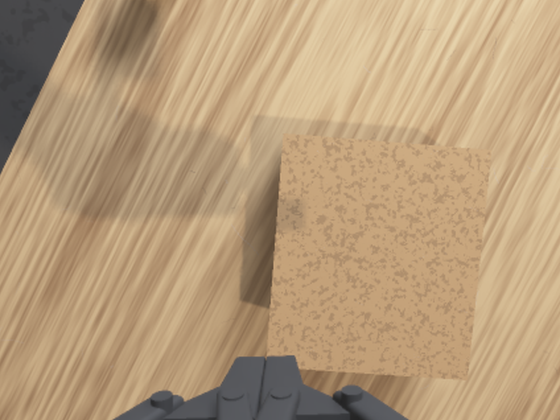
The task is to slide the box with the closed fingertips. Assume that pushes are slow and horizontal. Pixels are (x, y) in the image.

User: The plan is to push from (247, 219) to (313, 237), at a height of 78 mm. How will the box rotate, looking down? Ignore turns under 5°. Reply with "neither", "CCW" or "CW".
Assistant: neither
